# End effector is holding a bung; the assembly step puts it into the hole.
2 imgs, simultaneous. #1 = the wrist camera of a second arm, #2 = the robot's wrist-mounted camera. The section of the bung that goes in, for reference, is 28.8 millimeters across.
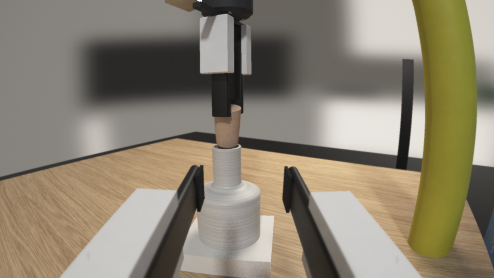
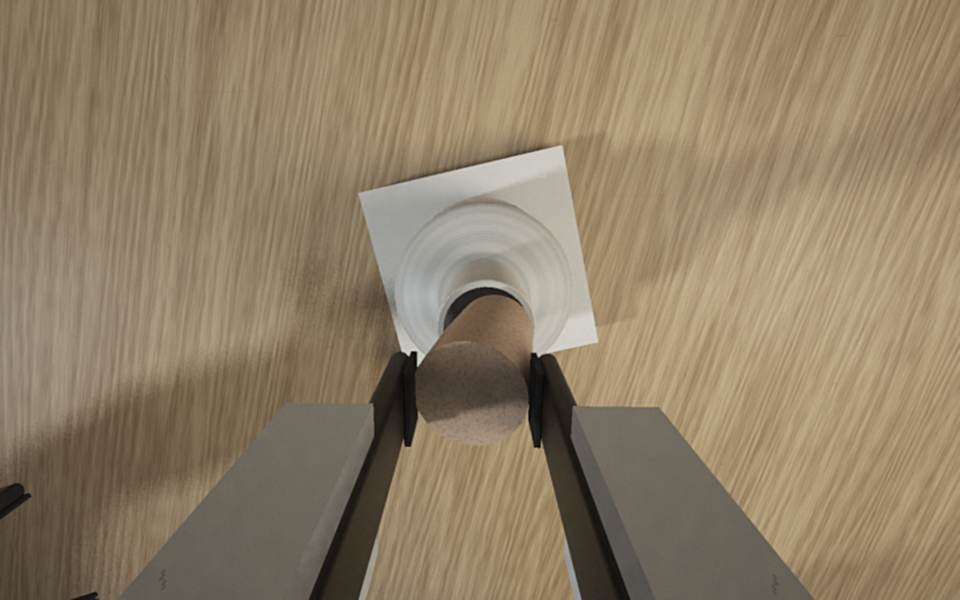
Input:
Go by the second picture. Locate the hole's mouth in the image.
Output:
[486, 328]
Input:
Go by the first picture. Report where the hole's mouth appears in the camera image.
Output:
[226, 146]
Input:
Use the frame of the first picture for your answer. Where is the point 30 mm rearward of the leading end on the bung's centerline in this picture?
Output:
[227, 118]
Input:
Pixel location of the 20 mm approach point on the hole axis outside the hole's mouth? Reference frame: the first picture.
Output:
[226, 129]
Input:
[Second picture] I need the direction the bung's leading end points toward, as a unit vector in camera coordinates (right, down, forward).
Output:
[0.19, -0.33, 0.92]
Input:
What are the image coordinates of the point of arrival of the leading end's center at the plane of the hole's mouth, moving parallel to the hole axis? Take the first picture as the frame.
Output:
[227, 145]
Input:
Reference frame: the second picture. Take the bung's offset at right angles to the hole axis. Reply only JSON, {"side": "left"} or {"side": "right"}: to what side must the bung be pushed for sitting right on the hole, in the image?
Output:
{"side": "left"}
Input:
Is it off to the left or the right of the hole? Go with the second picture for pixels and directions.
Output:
right
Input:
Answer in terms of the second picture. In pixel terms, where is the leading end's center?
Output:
[495, 330]
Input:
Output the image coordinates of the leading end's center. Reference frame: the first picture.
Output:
[227, 143]
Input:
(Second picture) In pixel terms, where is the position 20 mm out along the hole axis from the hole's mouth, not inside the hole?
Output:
[487, 347]
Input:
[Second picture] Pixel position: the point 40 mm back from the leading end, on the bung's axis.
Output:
[472, 389]
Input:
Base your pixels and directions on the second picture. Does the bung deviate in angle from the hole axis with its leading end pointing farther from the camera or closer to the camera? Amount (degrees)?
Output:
closer, 6 degrees
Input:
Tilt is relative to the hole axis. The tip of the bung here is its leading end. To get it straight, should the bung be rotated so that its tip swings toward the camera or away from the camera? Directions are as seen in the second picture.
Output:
Away from the camera
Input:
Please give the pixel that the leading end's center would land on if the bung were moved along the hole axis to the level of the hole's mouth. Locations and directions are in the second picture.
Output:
[495, 327]
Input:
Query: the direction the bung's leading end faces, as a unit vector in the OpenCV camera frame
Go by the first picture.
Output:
[-0.04, 0.91, 0.41]
